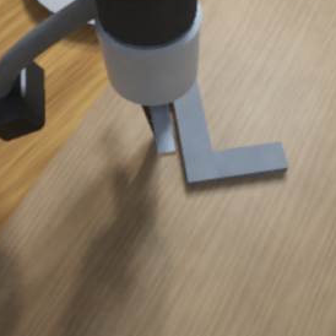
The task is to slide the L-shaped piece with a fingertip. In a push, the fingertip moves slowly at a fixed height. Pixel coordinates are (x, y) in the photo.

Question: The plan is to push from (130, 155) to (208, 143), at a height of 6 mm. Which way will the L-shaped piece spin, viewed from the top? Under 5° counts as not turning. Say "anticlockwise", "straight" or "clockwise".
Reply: straight
